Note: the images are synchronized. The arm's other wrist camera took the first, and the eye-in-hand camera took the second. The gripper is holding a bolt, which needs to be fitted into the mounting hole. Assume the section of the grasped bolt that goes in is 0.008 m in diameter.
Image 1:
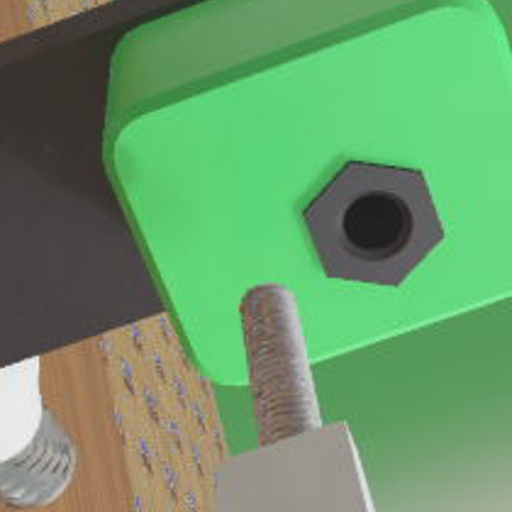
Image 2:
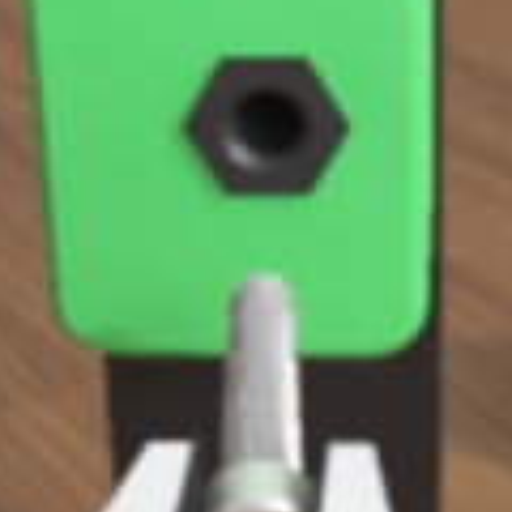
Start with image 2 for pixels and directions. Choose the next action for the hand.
Swing the bolt's rear end 5° left, pivoting on its tip. Move the bolt 4.1 mm left and 16.5 mm towards the camera. Then push it straight in.
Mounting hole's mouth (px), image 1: [374, 225]
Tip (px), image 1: [267, 305]
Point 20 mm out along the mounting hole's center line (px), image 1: [393, 288]
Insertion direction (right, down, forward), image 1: [0.00, -0.34, 0.94]
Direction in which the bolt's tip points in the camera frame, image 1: [-0.04, -0.42, 0.91]
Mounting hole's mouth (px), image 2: [266, 129]
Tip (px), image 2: [262, 302]
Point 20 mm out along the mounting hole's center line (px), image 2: [249, 198]
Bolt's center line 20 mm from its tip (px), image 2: [261, 388]
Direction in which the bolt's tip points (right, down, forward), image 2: [-0.05, -0.40, 0.91]
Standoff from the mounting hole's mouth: 12.5 mm
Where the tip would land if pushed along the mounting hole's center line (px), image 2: [271, 255]
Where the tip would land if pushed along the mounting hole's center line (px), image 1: [261, 265]
